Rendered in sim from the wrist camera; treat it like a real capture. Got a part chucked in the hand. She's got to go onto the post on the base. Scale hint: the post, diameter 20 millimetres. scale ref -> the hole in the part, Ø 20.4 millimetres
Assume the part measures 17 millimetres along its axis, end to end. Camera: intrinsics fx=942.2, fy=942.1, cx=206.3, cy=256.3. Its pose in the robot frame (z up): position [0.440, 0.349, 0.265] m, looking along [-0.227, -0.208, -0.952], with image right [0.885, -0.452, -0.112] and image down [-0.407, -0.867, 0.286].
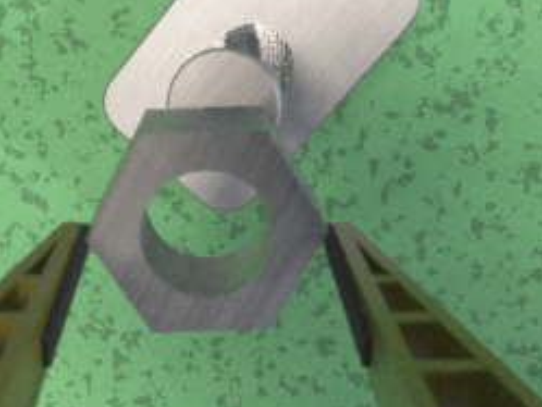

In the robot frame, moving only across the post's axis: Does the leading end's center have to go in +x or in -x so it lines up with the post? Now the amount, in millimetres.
+x, 9.2 mm
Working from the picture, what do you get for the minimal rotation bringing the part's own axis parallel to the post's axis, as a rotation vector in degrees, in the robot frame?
[-7, -4, 0]
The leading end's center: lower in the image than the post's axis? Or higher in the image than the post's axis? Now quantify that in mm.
lower, 15.5 mm
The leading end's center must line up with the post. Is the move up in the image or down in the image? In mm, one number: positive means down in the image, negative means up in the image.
-15.5
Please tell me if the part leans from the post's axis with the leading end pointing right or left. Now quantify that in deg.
left, 6°
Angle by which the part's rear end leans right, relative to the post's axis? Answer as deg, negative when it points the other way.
6
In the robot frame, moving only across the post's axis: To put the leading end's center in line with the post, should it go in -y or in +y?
+y
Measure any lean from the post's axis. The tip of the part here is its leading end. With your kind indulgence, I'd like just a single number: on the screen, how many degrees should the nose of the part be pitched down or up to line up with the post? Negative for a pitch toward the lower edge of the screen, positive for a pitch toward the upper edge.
-5°
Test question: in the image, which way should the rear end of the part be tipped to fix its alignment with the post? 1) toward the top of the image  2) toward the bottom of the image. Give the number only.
1
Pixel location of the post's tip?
(223, 106)
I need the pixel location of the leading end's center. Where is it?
(207, 200)
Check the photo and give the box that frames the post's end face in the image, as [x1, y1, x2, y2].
[169, 51, 277, 160]
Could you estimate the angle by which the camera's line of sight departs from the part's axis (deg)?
18°
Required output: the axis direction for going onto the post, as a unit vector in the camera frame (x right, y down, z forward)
[0.11, -0.29, 0.95]
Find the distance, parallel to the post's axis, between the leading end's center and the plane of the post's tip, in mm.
Hard to tell when looking along the axis: roughly 0 to 6 mm. A side view would help.
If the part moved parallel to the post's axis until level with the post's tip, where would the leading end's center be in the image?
(208, 197)
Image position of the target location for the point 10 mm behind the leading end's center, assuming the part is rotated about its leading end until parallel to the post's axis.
(199, 215)
